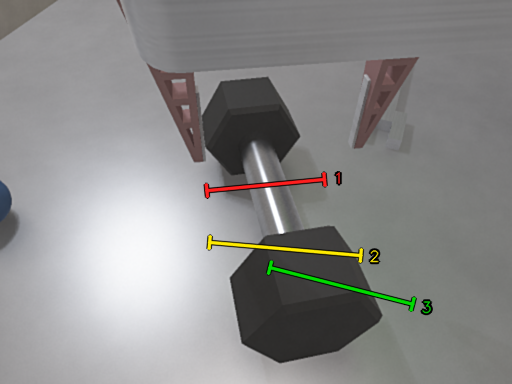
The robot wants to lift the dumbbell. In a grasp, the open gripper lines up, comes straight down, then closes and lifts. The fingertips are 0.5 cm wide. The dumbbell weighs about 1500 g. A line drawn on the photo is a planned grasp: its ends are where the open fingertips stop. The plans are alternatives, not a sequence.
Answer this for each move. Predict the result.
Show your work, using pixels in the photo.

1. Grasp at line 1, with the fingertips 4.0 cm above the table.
Open fingertips: [206, 190] and [324, 179]
Way in: clear.
The fingers overlap it by 0.2 cm from their tips.
They meet a corner or a slope.
That's too steep for friction to hold.
Answer: It slips out of the fingers as they lift.

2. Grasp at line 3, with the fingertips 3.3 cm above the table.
Open fingertips: [269, 267] and [412, 304]
Way in: a finger hits the dumbbell at [271, 236].
Answer: A finger hits the dumbbell on the way in.
